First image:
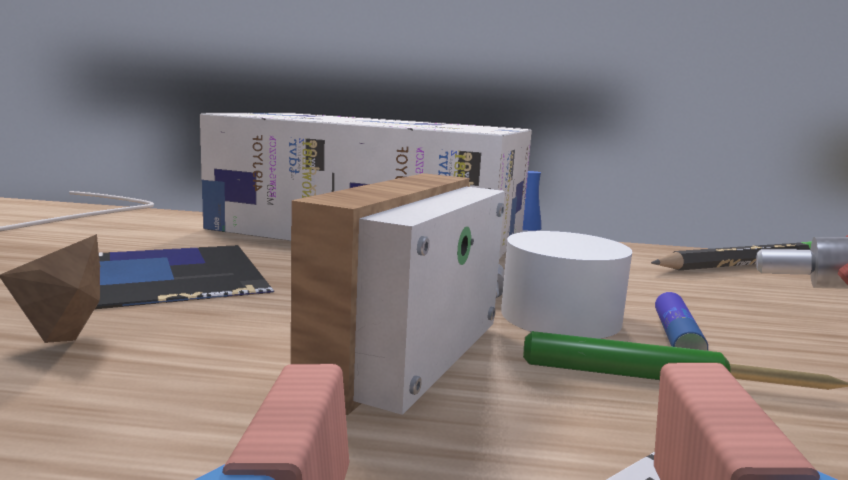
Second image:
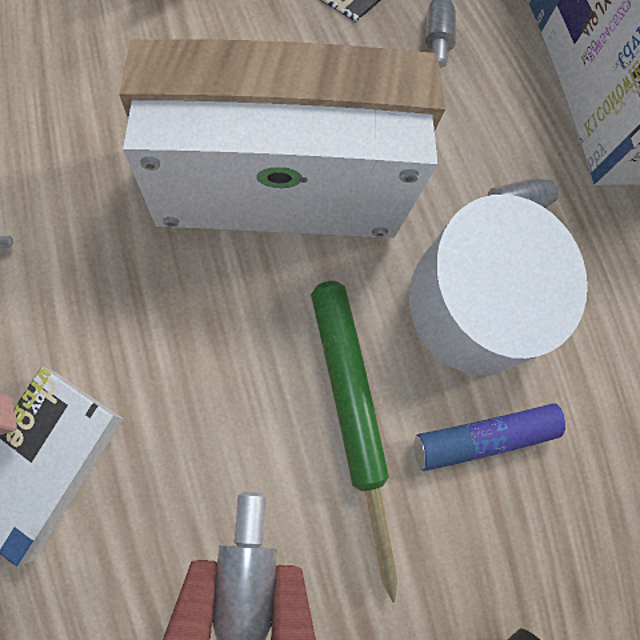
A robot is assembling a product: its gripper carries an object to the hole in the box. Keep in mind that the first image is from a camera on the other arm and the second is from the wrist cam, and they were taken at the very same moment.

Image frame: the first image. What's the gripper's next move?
Swing the object's back end 7° down in the image, pivoting on its tip. Move the object 6.7 mm down in the image and 3.8 mm away from the camera. Then guide it straight in.
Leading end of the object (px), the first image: (757, 261)
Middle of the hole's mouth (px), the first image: (464, 245)
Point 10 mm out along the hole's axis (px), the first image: (498, 251)
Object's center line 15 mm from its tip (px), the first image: (835, 262)
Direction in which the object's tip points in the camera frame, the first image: [-0.91, -0.01, 0.42]
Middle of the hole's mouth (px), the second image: (279, 177)
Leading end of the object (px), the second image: (252, 492)
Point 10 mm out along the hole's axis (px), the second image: (278, 216)
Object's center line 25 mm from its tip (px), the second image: (242, 616)
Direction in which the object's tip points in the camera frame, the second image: [0.08, -0.89, 0.46]
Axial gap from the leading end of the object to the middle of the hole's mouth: 71.6 mm
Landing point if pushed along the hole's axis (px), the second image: (270, 162)
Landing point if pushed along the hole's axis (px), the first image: (463, 221)
